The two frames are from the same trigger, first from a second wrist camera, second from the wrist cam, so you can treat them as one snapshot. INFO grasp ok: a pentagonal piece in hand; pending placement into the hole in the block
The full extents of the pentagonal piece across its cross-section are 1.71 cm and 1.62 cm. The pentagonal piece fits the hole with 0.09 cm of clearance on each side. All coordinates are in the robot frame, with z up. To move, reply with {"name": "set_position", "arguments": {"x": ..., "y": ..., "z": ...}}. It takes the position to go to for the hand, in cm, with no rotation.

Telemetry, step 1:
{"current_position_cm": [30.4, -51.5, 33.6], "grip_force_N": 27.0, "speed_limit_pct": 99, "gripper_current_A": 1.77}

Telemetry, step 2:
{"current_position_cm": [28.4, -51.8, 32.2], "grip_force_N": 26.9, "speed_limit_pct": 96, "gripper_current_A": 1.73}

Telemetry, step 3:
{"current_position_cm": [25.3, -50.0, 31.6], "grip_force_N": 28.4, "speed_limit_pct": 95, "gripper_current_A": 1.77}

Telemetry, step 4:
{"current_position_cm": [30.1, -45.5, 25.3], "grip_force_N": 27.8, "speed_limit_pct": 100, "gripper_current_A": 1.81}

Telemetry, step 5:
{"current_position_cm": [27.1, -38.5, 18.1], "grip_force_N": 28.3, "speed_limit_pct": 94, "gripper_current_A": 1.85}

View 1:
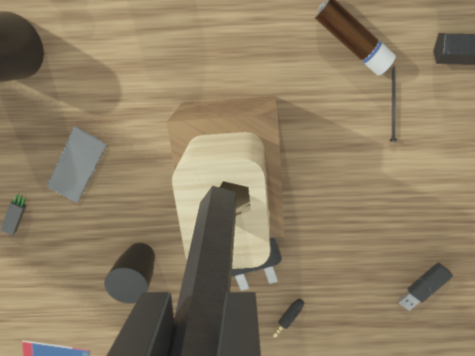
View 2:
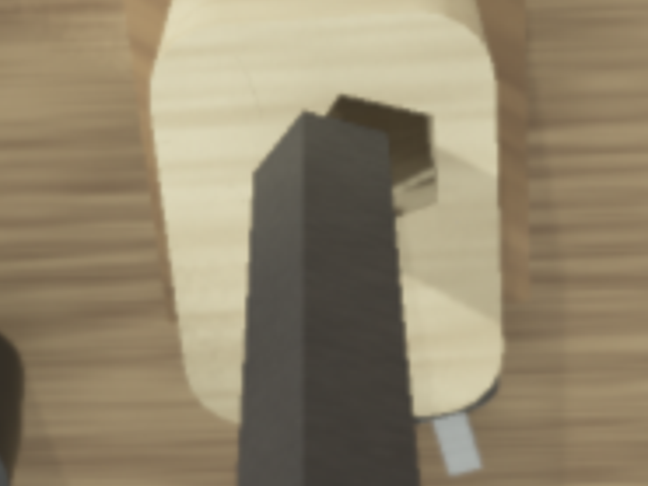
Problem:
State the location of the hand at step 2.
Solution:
[28.4, -51.8, 32.2]
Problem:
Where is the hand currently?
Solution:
[27.1, -38.5, 18.1]
